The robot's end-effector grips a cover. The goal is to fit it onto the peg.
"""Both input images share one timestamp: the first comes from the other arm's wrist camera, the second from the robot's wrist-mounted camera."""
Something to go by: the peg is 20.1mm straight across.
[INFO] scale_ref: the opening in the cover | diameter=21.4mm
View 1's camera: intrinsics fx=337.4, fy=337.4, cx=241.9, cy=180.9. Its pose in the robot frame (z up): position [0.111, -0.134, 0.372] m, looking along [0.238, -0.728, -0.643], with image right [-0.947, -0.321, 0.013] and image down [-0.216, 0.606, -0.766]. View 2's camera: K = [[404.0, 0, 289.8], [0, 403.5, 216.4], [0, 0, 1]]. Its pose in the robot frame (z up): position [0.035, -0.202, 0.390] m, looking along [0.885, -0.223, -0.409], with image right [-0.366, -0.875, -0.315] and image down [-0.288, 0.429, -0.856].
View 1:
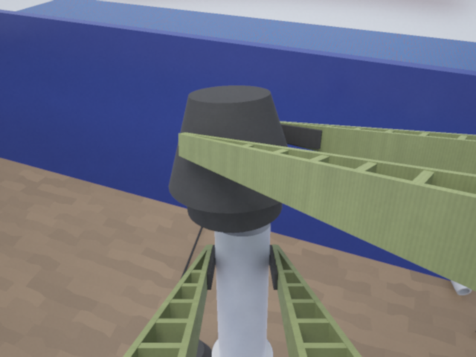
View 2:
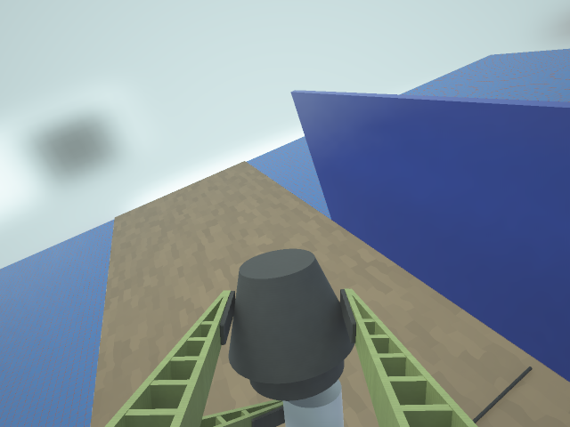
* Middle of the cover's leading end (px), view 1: [234, 206]
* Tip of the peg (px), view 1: [242, 221]
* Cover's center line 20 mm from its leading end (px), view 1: [232, 151]
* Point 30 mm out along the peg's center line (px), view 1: [242, 140]
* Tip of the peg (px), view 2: [311, 387]
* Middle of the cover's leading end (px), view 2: [296, 367]
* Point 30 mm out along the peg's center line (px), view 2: [304, 305]
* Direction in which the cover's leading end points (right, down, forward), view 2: [0.17, 0.95, 0.25]
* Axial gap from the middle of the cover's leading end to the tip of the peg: 8.0 mm
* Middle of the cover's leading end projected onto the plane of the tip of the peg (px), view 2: [298, 388]
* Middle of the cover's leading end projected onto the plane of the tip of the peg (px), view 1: [235, 226]
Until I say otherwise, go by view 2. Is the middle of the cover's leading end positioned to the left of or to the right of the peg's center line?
Left
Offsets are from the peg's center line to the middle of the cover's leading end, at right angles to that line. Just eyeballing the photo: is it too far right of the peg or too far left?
It's too far left.
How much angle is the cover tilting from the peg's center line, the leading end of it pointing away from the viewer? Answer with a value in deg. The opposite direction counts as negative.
+1.3
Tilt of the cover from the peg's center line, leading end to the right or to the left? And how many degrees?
4.6° right
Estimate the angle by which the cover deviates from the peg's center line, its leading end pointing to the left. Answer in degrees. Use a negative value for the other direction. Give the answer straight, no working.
-4.6
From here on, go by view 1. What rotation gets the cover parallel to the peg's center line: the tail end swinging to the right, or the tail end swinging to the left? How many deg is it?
1.8° right
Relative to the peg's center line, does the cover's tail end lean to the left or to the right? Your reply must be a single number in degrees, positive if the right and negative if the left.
-1.8
